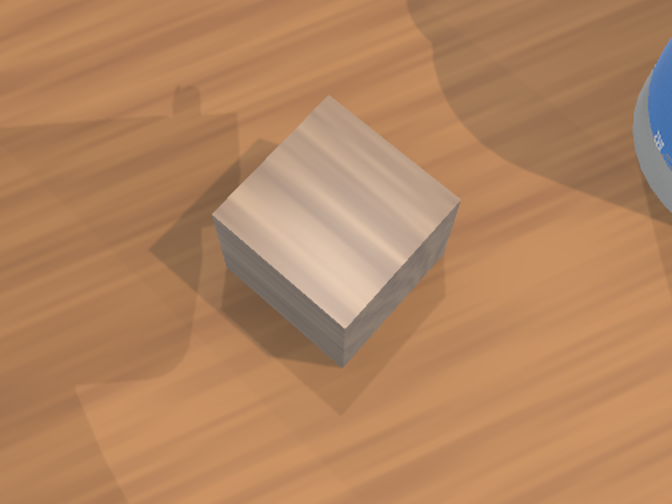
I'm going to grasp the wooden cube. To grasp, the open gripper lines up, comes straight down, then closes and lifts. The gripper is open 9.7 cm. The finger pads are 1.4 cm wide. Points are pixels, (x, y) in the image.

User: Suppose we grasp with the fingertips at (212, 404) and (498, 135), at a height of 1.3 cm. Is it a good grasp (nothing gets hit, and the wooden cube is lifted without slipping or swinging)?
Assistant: Yes
